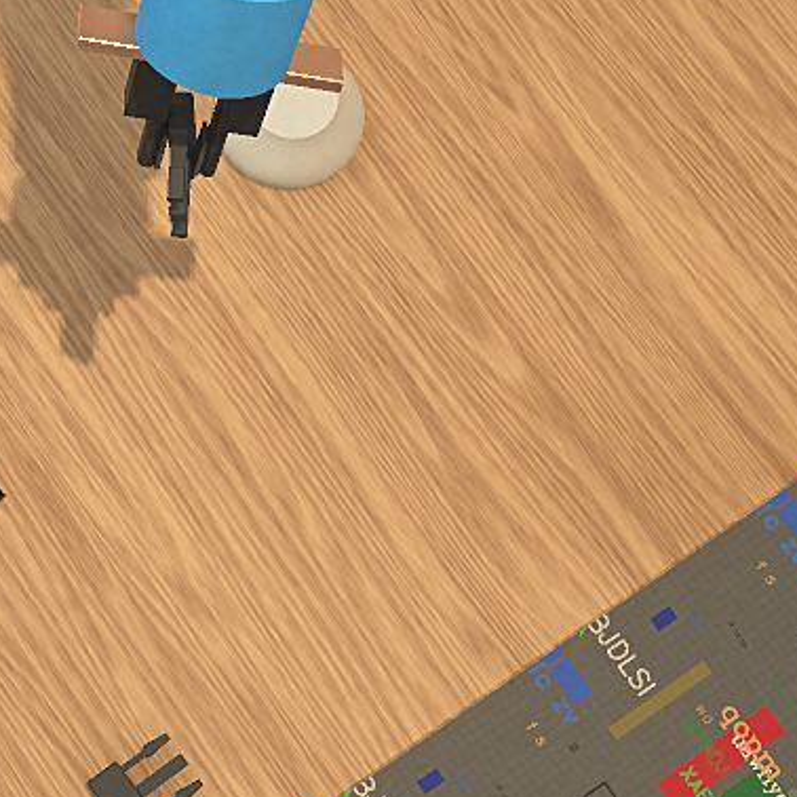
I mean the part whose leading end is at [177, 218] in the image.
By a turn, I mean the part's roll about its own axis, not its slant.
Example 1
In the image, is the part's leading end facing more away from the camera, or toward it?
Toward

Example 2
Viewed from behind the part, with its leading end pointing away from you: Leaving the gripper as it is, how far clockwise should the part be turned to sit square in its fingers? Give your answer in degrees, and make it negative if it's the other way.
-15
